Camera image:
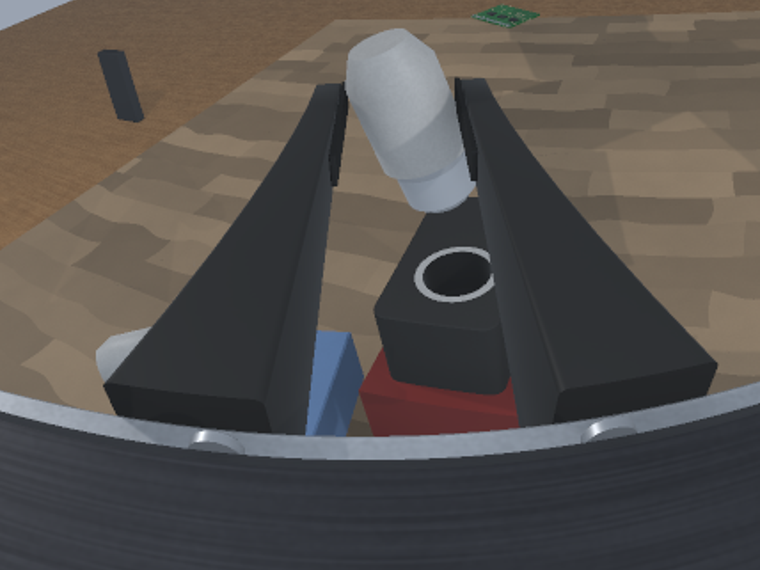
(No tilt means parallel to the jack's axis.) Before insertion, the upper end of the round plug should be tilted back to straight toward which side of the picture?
Right
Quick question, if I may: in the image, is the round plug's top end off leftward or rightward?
It is off 13° leftward.
